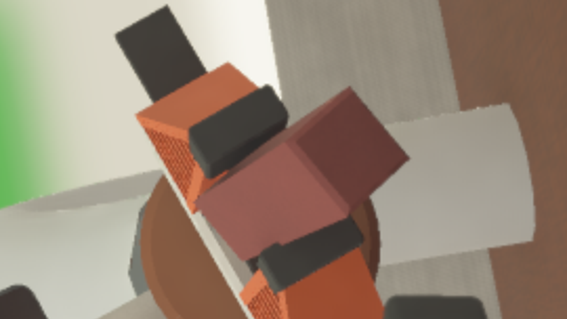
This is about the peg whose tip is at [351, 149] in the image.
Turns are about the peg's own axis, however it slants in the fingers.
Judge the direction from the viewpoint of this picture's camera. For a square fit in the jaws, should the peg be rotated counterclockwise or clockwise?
clockwise
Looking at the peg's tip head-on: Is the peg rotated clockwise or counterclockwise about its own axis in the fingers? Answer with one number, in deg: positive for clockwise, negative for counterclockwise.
-13
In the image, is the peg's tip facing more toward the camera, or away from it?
toward
